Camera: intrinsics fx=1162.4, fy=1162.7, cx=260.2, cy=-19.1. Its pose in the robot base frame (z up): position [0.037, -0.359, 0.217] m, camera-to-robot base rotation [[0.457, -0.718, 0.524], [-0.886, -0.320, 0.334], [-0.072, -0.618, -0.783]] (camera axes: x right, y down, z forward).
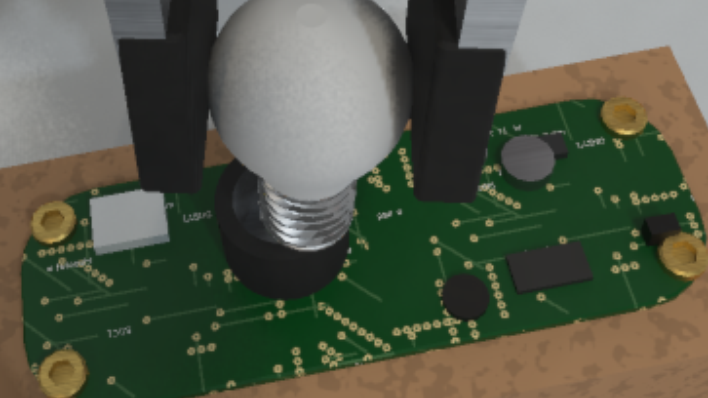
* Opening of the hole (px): [280, 197]
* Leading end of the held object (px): [306, 211]
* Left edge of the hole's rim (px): [232, 203]
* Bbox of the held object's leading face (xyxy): [260, 172, 352, 252]
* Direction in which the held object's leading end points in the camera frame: [0.02, 0.68, 0.73]
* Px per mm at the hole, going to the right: 7.3
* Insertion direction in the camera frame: [0.07, 0.62, 0.78]
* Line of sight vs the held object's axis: 32°
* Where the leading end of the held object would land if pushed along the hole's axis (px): [310, 253]

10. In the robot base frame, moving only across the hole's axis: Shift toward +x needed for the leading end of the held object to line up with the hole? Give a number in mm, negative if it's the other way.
5.7

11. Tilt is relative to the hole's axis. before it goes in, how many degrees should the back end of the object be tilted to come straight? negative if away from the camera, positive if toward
+4°

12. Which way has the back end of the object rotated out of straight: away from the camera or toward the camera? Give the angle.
Away from the camera, 4°

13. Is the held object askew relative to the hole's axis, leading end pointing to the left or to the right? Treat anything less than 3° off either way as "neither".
Left

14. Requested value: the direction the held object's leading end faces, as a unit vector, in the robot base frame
[-0.10, 0.01, -1.00]

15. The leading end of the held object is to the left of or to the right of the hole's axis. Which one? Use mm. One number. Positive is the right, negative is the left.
3.2

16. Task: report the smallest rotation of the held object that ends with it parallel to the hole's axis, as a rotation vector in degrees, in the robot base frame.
[-1, -6, 0]

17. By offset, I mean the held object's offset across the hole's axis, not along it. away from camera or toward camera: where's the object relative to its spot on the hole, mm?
toward camera, 8.6 mm

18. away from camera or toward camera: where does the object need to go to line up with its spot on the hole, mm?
away from camera, 8.6 mm
